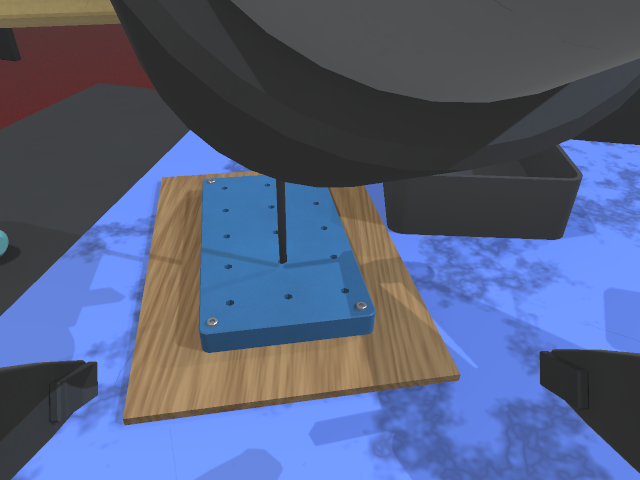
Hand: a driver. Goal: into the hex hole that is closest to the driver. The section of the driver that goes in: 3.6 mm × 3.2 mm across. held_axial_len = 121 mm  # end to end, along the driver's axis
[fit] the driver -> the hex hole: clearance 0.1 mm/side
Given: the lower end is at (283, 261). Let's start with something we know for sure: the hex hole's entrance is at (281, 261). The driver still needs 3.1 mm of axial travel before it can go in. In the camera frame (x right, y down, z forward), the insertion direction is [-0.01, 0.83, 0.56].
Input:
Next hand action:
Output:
Twist the driver 4 deg clockwise, as seen from its upper end. Shift the driver 1 mm left and 4 mm away from the camera. Then slide it straight in.

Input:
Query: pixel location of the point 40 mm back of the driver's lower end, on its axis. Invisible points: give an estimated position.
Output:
(280, 184)

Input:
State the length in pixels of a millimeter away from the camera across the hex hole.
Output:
1.3

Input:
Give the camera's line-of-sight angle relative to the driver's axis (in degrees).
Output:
53 deg

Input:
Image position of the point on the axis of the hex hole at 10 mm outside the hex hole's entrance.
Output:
(281, 244)

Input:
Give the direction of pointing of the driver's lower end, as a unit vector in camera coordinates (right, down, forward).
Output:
[-0.01, 0.83, 0.56]

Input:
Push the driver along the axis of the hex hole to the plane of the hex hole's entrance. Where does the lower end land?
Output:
(283, 266)

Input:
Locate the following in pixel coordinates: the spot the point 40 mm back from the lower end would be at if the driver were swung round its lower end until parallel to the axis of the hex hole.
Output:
(280, 184)
